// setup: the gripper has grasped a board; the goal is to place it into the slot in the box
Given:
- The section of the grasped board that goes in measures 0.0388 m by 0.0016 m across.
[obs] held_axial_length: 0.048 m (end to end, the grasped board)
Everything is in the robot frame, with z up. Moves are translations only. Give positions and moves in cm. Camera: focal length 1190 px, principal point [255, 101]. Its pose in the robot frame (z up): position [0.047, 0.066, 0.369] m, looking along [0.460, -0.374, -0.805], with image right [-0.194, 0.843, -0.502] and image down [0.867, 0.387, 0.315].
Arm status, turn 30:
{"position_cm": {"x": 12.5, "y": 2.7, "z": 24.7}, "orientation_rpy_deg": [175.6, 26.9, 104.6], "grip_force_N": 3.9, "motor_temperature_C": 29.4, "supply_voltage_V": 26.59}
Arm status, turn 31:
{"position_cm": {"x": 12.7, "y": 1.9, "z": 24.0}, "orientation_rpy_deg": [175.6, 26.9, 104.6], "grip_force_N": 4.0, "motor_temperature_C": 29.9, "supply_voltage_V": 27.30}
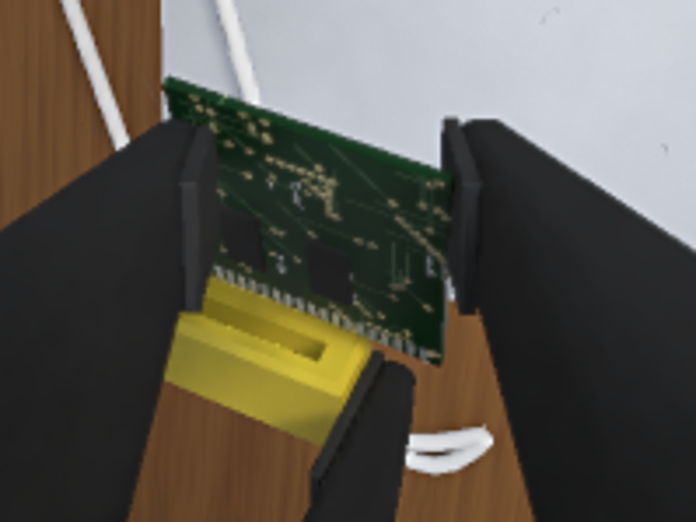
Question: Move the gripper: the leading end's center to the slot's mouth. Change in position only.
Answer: {"x": 1.2, "y": -2.0, "z": -0.3}

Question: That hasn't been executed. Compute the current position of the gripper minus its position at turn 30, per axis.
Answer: {"x": 0.2, "y": -0.8, "z": -0.7}

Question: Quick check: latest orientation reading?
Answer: [175.6, 26.9, 104.6]
